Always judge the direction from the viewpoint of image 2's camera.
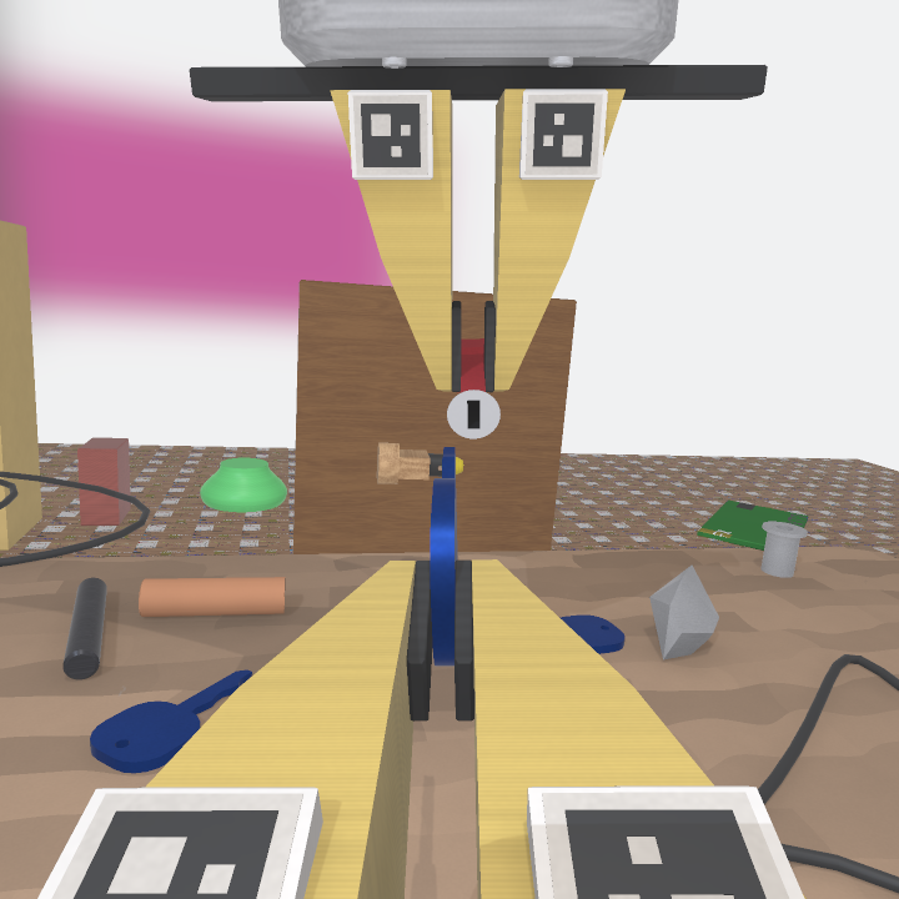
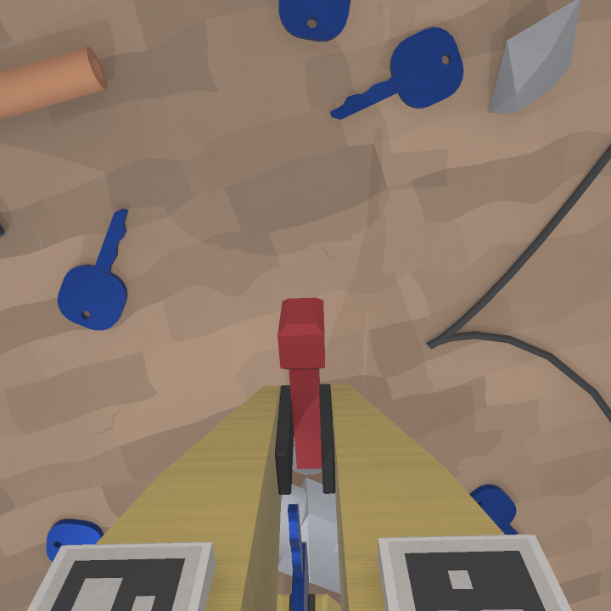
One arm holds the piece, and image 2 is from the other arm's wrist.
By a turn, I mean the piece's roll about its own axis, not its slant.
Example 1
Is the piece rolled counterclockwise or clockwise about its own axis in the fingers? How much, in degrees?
0°
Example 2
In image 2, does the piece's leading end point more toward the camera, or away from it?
Toward
